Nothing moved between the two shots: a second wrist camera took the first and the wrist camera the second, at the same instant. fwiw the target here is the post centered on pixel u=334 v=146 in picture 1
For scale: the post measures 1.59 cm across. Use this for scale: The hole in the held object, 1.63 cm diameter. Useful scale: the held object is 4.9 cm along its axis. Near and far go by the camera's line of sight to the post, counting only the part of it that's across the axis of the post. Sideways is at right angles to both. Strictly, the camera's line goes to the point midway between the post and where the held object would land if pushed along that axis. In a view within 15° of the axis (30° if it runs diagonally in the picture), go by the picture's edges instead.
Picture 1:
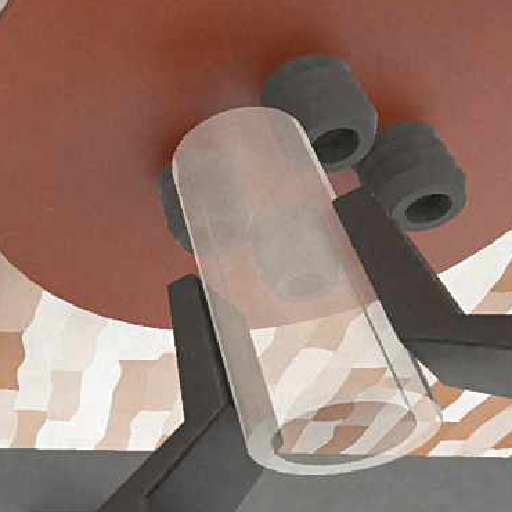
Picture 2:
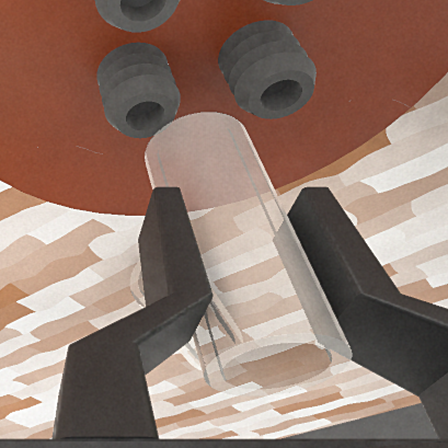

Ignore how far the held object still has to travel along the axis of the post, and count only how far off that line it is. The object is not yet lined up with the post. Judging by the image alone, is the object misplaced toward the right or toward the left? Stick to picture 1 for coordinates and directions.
Toward the left

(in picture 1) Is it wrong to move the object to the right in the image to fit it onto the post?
No
